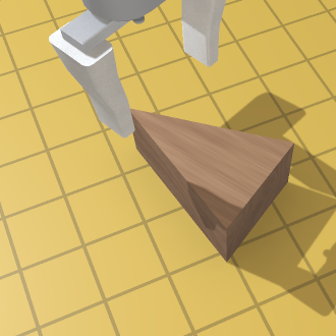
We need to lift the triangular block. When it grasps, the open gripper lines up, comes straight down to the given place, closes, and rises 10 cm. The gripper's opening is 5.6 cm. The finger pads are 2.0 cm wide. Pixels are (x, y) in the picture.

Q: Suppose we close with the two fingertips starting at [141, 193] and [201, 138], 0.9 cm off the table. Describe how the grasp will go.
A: It's held firmly, and lifts cleanly.
